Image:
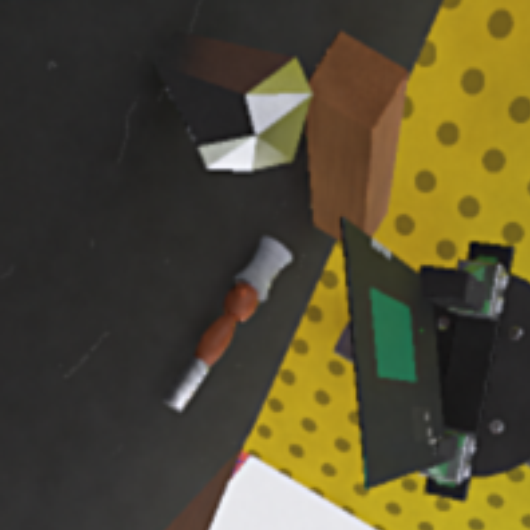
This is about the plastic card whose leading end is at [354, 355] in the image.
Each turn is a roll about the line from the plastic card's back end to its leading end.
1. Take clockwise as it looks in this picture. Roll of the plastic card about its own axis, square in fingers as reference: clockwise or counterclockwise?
counterclockwise
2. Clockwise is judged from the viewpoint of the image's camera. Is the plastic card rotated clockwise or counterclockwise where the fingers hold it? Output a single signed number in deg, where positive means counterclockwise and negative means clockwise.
16
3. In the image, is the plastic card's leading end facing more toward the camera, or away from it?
toward
